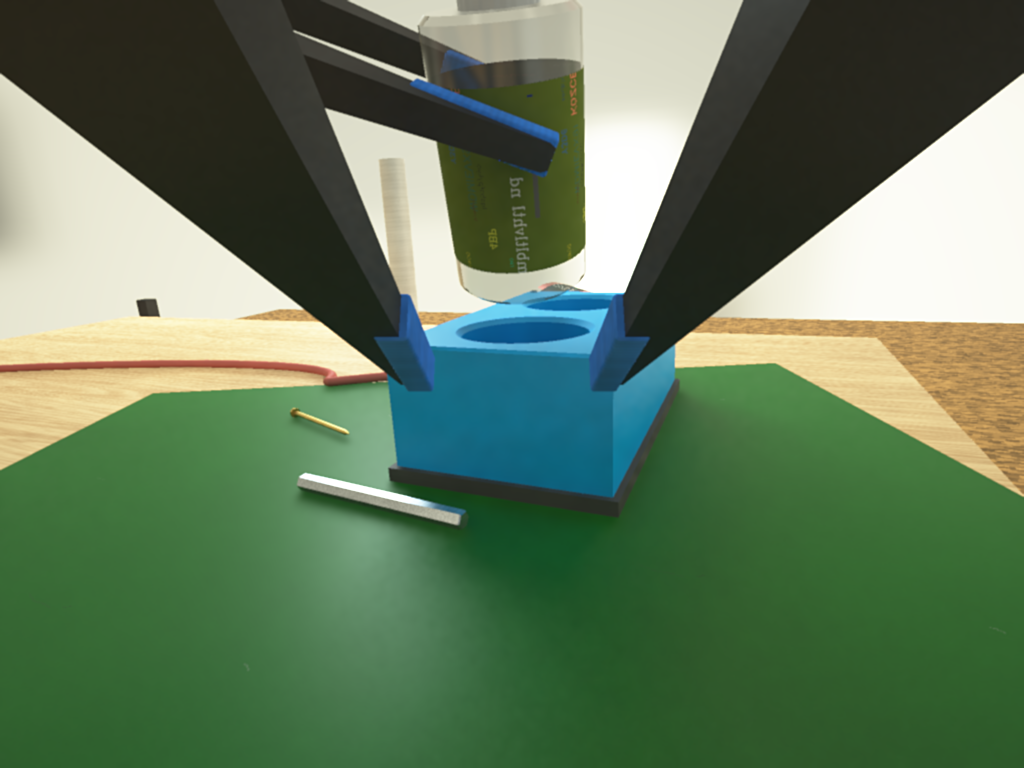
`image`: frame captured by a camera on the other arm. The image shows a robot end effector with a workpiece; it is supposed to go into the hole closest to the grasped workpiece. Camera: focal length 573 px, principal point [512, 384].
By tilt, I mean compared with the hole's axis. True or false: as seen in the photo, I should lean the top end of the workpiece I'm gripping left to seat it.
False
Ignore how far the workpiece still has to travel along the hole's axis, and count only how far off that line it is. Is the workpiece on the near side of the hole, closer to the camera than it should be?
Yes
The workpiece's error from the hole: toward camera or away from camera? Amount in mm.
Toward camera, 5.2 mm.
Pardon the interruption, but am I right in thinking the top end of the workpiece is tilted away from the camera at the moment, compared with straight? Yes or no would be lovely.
No
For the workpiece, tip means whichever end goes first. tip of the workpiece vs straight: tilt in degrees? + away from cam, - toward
+20.4°
